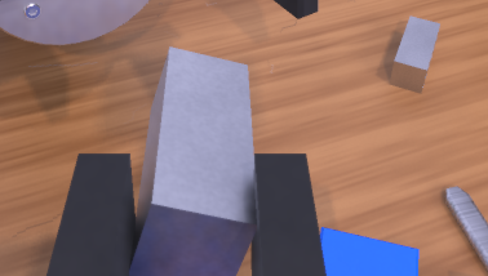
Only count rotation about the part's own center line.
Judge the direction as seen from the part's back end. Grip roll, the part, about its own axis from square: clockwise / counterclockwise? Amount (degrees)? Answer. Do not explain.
Clockwise, 16°
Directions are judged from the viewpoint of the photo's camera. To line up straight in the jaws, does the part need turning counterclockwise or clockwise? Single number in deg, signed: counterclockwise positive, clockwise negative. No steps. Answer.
16
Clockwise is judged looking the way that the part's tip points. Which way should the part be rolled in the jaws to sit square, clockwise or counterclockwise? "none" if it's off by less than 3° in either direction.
Counterclockwise
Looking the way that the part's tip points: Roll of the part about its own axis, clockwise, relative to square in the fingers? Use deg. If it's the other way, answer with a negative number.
16
